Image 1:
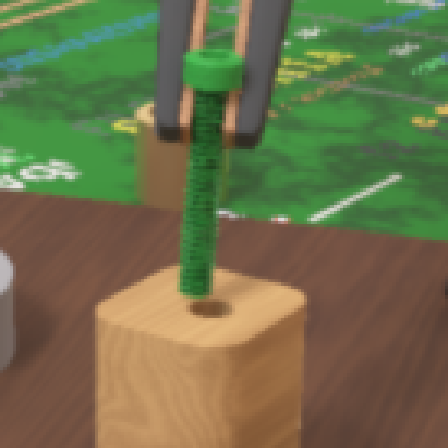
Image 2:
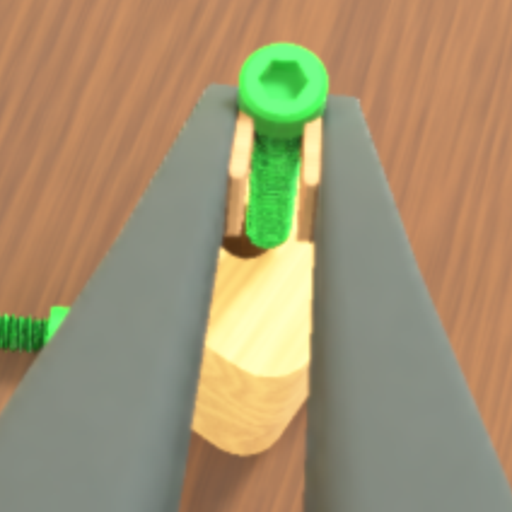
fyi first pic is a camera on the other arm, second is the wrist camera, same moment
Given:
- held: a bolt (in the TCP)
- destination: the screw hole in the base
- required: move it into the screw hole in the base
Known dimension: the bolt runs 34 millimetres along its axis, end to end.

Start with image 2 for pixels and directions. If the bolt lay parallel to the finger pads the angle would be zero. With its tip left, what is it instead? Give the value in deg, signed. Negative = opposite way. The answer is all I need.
0

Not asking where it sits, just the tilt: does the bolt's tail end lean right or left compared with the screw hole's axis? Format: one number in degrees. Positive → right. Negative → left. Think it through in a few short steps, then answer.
Tip at (268, 228)
30 mm back along its center line: (281, 100)
If it were straight, that would be at (301, 101)
The difference has a component of 19.3 px left
At about 11.24 px/mm, that's 19.3 / 11.24 = 1.7 mm
Its tail end leans asin(1.7 / 30) = 3° that way, so its tip points right
Final answer: -3

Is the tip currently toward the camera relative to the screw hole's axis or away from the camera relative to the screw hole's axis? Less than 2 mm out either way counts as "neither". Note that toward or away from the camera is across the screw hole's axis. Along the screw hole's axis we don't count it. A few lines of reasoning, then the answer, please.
Image 2: tip at (268, 228), screw hole at (245, 231)
Image 1: tip at (194, 292), screw hole at (211, 309)
Let g be the gap along the axis, d the offset away from image 2's camera, and s the offset to the right in image 2
s ≈ 2.4 mm
In image 2 it looks 0.8 mm out along the axis: 0.39 g + 0.92 d - 0.02 s = 0.8
In image 1 it looks 2.3 mm out along the axis: 0.92 g - 0.38 d + 0.07 s = 2.3
Solving: g = 2.3 mm, d = -0.1 mm
Final answer: neither

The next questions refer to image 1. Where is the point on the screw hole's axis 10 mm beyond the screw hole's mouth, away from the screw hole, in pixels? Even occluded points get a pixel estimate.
(212, 241)

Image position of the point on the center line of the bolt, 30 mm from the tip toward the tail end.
(212, 82)

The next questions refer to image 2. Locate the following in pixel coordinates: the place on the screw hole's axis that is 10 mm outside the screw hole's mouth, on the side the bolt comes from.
(253, 194)

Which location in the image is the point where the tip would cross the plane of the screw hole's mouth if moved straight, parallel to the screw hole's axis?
(266, 236)

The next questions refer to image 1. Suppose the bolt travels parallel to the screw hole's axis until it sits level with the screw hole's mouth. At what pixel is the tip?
(194, 307)
